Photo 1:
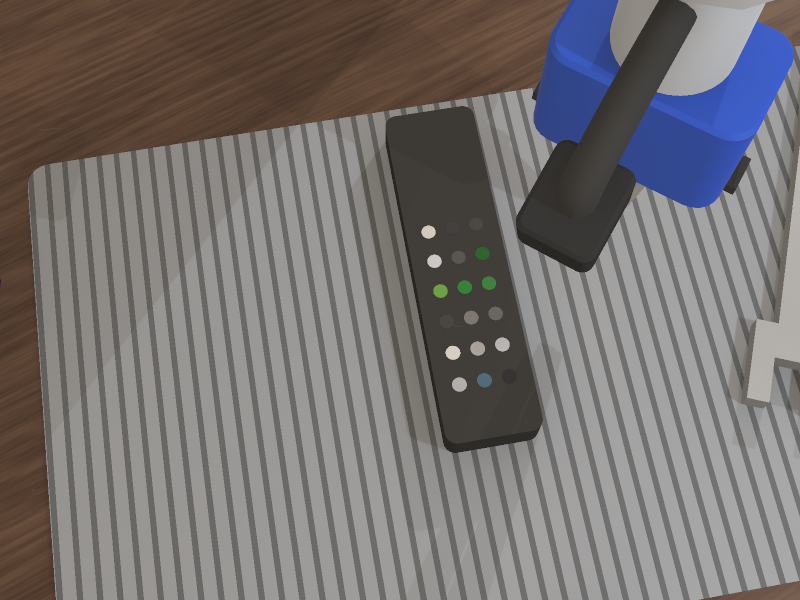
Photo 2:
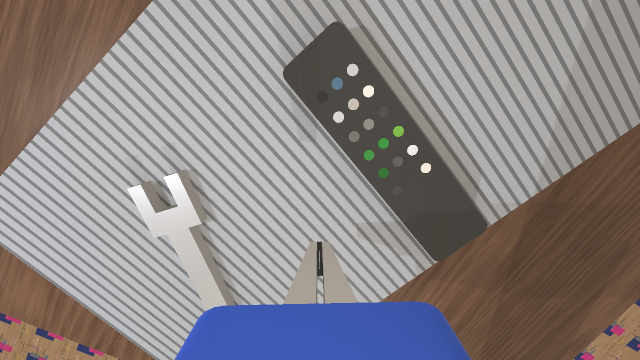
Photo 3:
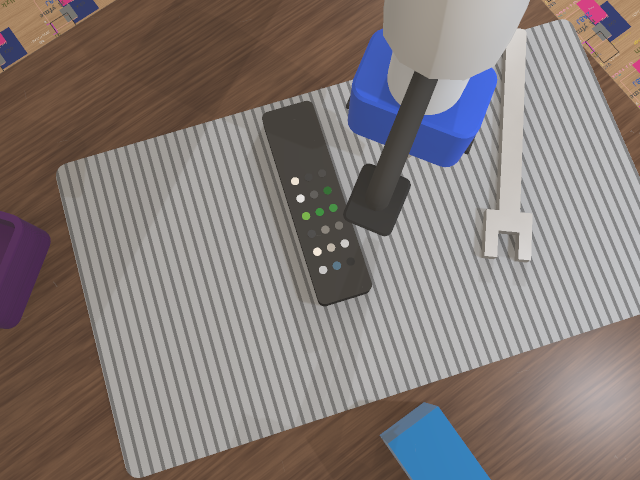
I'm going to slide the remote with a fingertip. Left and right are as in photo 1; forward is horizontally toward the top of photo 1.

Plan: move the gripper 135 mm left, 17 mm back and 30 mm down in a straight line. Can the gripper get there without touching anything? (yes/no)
no
